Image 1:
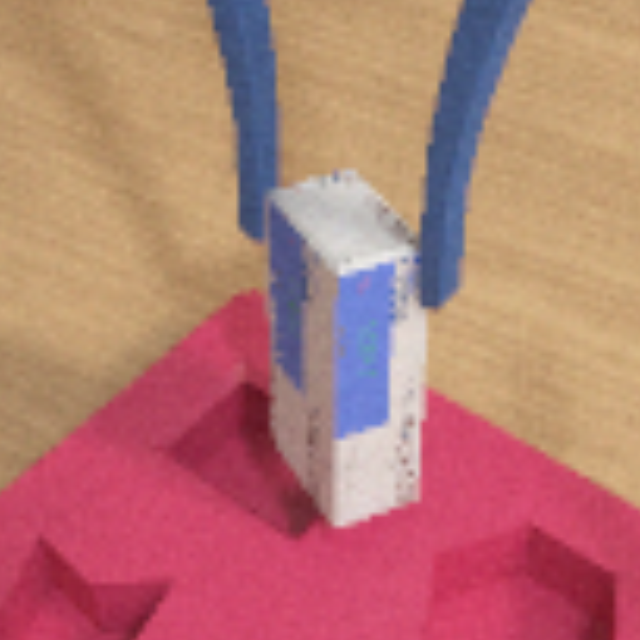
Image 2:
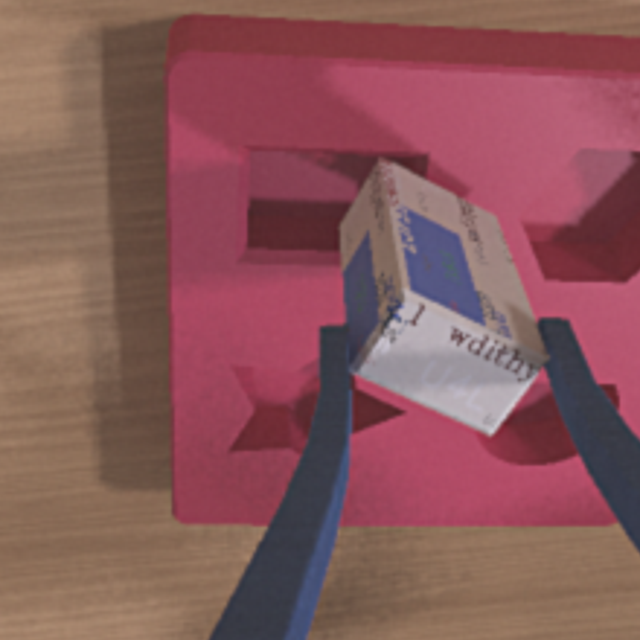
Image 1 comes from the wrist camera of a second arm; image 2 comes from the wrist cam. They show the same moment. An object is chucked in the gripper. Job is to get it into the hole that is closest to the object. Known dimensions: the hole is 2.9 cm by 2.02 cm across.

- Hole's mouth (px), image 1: x=267, y=446
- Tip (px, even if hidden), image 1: x=342, y=472
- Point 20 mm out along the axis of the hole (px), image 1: x=260, y=366
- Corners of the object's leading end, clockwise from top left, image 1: x=278, y=444, x=346, y=422, x=408, y=502, x=337, y=527
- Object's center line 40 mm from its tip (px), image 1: x=345, y=270
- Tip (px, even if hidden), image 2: x=417, y=219
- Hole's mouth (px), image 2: x=329, y=210
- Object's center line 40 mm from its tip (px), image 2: x=441, y=332
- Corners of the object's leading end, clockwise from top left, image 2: x=382, y=162, x=487, y=216, x=449, y=272, x=347, y=222
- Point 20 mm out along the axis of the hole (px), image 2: x=338, y=274
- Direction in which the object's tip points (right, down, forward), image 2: [0.00, -0.53, 0.85]
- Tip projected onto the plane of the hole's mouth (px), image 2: x=414, y=207
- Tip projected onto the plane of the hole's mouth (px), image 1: x=342, y=487

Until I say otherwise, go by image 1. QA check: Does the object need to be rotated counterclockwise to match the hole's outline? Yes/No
Yes

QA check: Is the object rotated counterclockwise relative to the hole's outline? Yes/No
No

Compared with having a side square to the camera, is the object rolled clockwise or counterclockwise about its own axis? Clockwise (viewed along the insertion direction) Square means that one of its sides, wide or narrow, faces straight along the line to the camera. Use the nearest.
Counterclockwise

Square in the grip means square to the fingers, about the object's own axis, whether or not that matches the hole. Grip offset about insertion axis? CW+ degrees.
+30°

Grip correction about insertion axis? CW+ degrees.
-30°

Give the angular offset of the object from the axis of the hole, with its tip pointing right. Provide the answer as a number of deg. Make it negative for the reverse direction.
-3

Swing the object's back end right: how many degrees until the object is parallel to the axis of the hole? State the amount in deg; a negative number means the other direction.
-3

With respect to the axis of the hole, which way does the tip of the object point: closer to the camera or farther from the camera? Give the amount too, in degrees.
Closer, 9°

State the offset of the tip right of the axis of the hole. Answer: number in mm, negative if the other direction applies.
12

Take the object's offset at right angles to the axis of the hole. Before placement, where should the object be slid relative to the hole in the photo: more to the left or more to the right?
It should be slid more to the left.

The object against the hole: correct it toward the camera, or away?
away

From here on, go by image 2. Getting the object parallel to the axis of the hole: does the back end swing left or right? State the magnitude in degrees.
Right, 2°
